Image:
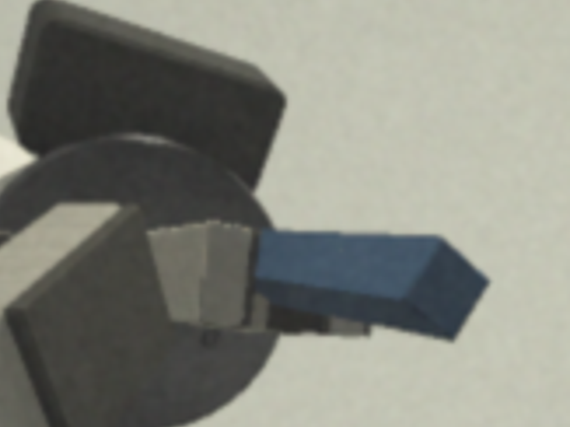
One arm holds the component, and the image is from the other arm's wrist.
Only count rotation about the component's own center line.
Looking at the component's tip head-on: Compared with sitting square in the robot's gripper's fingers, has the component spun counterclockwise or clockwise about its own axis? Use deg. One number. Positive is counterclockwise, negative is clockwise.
-27.8
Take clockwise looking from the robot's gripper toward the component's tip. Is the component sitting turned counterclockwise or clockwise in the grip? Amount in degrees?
counterclockwise, 27.8 degrees
